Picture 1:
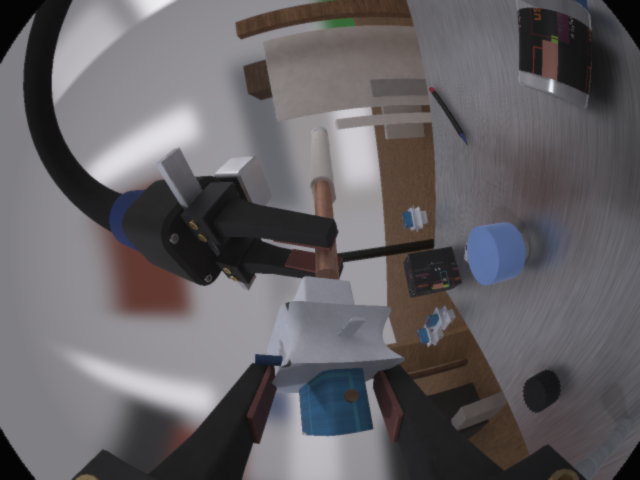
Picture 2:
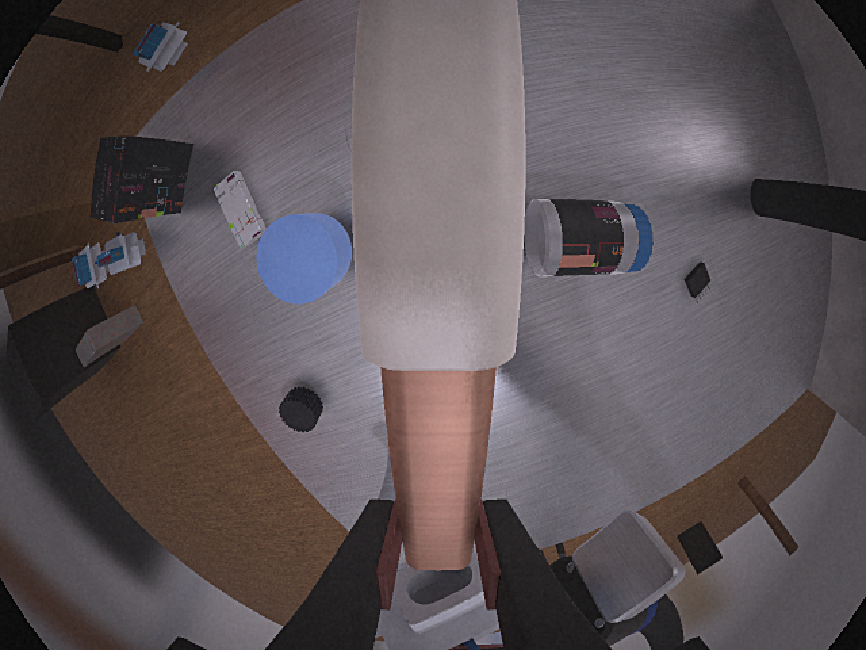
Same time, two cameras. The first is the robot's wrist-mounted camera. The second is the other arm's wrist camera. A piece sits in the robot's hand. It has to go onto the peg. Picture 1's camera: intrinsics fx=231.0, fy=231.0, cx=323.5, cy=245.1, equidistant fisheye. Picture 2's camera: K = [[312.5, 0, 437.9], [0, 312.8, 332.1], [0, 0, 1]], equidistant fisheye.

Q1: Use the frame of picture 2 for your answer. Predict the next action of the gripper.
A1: Tilt the piece's rear end 2.9 deg left and 4.6 deg towards the camera, pivoting on its leading end. Turn it 27.3 deg counterclockwise, as seen from its rear end. Shift the piece 4 mm away from the camera. Then push it straight on.

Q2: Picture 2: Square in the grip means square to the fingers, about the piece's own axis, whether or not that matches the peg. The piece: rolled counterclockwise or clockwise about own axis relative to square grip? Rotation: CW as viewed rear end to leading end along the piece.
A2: Clockwise

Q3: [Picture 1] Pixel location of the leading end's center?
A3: (317,298)

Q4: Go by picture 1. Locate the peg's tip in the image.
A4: (328,281)

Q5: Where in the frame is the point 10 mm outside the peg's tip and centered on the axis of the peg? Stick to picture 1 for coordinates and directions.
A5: (329,304)

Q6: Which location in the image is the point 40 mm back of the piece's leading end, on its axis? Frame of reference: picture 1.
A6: (330,410)

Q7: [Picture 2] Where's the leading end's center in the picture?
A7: (439,581)

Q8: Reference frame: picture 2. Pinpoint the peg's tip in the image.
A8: (438,556)

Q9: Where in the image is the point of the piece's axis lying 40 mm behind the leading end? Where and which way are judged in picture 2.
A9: (445,613)

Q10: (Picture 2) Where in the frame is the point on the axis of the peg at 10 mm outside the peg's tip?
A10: (438,572)

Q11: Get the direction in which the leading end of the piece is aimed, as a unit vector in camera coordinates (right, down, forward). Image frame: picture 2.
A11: [-0.05, -0.90, -0.43]

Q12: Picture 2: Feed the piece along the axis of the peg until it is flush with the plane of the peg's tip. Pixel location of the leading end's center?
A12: (440,571)

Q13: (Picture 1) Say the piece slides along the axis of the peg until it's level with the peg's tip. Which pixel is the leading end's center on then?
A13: (316,281)
